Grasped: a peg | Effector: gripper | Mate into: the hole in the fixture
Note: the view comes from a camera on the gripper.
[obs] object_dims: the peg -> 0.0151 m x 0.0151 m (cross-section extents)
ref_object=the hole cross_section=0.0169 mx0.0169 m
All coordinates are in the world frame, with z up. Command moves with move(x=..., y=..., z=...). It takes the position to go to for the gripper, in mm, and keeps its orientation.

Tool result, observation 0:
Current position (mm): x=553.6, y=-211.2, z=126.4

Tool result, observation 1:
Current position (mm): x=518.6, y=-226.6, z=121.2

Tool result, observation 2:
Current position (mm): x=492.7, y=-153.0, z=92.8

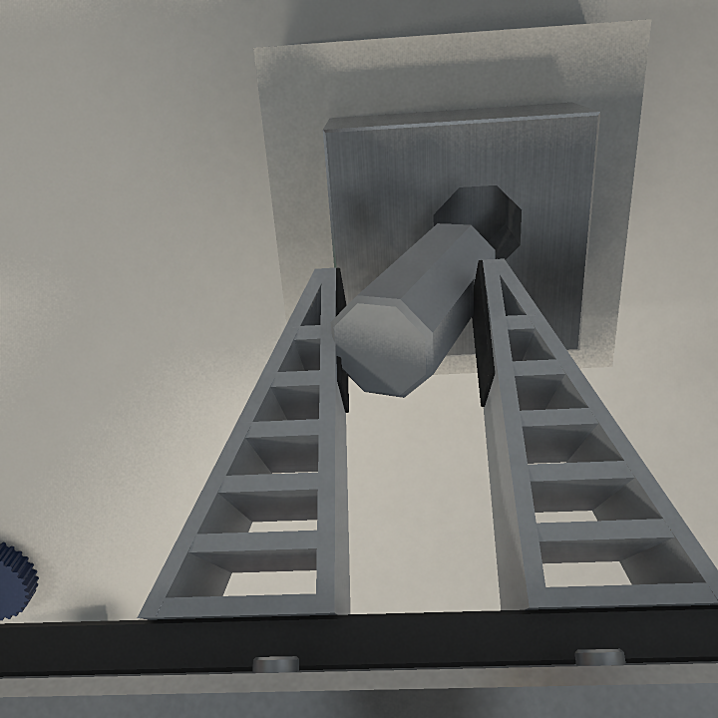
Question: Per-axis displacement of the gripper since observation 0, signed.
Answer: x=-60.9, y=58.2, z=-33.6

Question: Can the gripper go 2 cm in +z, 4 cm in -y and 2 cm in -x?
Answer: move(x=472.7, y=-193.0, z=112.8)
